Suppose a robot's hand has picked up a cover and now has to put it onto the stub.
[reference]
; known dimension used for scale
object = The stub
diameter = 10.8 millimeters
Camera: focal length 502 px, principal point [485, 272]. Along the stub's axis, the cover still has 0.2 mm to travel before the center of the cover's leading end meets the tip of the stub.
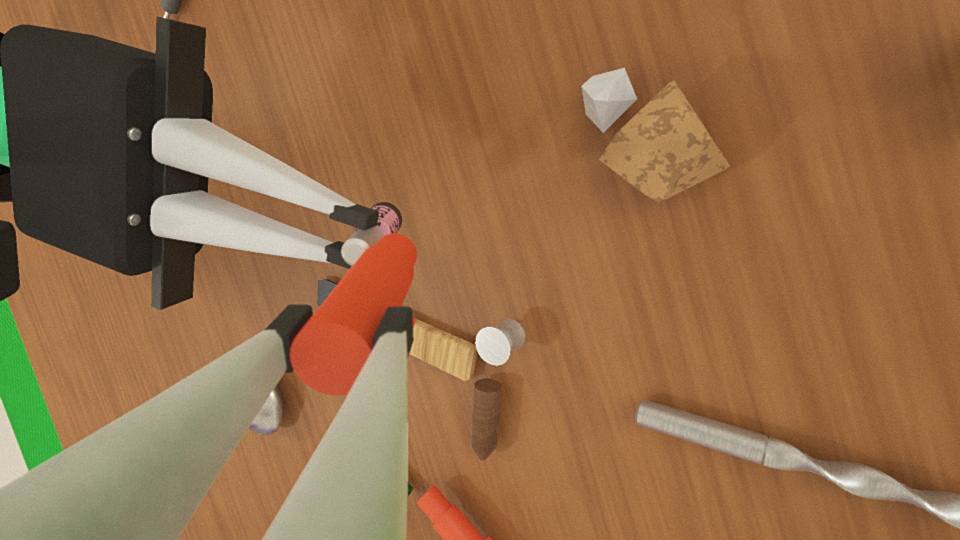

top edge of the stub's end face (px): [354, 243]
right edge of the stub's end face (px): [366, 254]
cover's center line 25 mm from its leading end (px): [380, 279]
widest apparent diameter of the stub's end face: 22 px
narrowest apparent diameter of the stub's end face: 20 px
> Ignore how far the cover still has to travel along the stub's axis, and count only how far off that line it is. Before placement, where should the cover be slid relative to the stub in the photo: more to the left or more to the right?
It should be slid more to the left.
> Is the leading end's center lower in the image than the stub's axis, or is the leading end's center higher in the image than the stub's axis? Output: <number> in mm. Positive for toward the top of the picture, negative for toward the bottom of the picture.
+0.5
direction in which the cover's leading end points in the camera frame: [0.03, -0.36, 0.93]
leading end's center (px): [396, 253]
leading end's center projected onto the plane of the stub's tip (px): [396, 253]
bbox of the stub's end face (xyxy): [344, 244, 366, 264]
